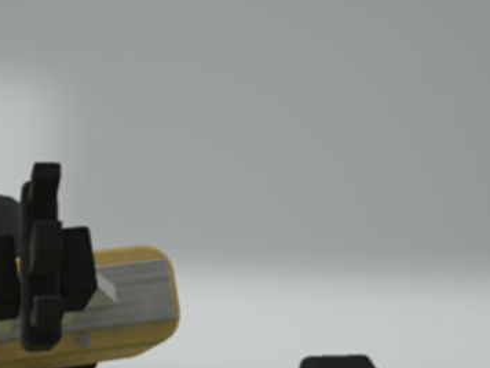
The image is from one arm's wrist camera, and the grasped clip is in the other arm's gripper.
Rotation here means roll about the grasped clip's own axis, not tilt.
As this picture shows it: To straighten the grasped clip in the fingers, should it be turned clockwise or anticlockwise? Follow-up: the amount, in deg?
anticlockwise, 6°
